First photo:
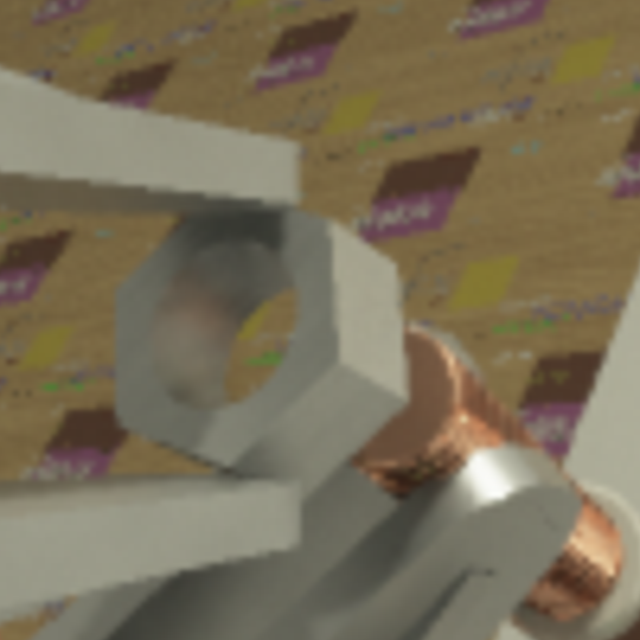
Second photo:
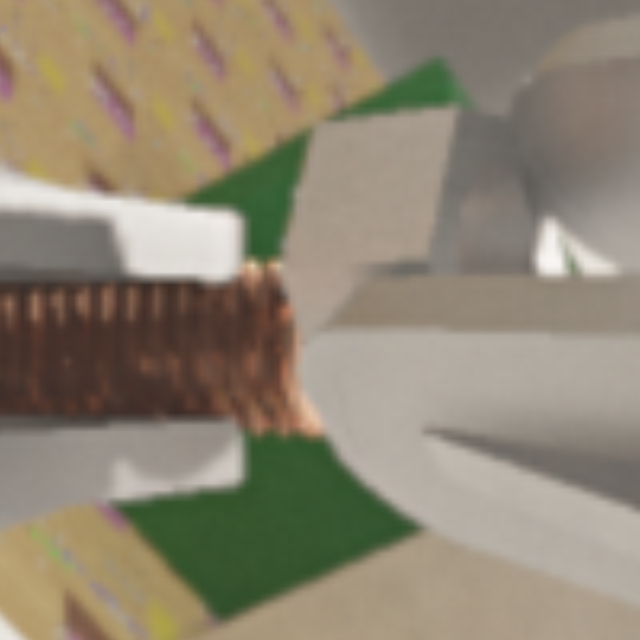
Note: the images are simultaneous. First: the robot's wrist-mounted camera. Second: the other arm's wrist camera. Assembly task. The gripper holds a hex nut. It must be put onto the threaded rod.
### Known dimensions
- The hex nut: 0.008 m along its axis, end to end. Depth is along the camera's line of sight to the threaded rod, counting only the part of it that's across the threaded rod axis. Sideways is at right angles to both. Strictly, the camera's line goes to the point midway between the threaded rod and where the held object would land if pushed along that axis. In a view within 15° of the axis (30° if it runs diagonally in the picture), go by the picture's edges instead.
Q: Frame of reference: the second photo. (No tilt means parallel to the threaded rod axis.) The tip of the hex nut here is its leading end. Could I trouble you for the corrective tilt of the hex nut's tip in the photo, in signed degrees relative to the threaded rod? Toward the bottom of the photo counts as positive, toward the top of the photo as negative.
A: -3°
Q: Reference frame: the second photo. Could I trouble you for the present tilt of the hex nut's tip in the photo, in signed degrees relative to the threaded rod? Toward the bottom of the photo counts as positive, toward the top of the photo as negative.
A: +3°
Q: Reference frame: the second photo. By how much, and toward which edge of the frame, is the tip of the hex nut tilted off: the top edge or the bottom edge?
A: 3° toward the bottom edge
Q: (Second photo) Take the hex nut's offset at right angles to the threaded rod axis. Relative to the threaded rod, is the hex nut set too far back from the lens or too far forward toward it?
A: Too far forward toward the lens, 3 mm.
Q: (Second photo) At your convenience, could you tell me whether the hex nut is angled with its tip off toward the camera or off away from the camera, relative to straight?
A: Away
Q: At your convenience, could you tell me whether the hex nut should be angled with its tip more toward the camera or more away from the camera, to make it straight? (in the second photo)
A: Toward
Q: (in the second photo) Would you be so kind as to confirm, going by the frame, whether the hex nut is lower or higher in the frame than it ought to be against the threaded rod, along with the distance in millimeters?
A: Higher, 4 mm
